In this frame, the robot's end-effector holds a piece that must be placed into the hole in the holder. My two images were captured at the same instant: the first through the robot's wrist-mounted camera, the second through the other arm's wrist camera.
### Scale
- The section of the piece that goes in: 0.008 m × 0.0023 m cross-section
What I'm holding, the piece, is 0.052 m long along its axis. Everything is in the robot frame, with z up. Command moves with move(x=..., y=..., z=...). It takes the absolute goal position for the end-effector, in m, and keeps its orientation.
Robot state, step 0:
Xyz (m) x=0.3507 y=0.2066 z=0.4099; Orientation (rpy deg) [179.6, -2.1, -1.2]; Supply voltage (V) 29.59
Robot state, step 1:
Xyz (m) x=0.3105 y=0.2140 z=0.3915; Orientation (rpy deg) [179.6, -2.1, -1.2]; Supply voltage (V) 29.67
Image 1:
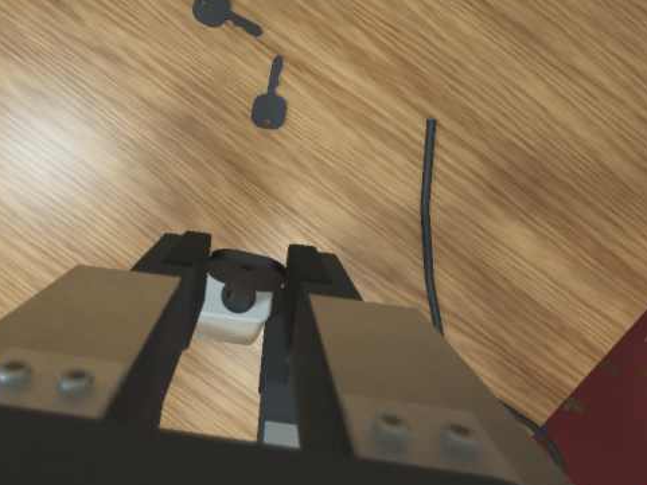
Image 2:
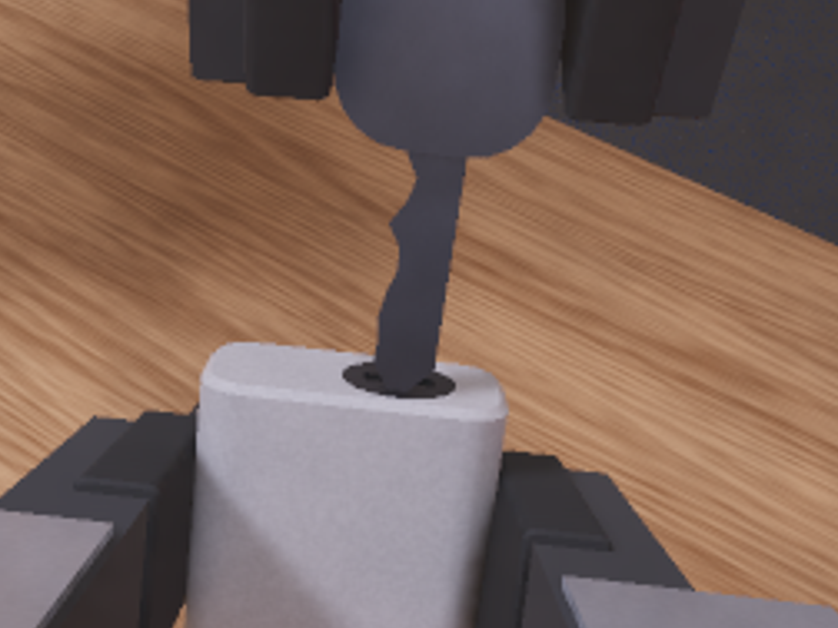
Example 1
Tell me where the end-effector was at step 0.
x=0.3507 y=0.2066 z=0.4099

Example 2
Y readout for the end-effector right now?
0.2140
